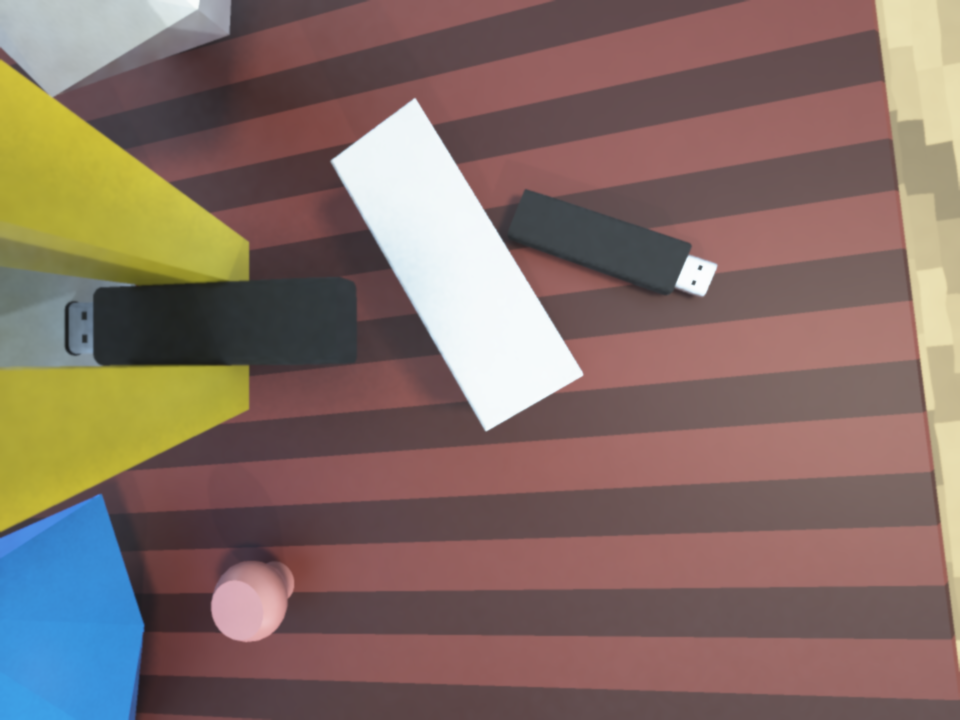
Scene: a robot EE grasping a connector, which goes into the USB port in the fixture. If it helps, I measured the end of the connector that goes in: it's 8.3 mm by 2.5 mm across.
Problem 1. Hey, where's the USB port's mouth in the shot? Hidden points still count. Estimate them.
(74, 328)
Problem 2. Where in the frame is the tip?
(75, 328)
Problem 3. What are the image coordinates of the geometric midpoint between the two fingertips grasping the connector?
(213, 326)
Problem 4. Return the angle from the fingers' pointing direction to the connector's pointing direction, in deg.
93.2°
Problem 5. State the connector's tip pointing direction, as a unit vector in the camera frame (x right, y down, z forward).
[-0.98, 0.01, 0.20]
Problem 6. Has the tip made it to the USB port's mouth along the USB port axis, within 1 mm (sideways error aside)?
yes
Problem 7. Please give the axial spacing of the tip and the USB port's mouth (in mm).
0 mm
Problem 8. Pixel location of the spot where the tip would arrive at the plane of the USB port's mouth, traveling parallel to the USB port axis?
(74, 328)
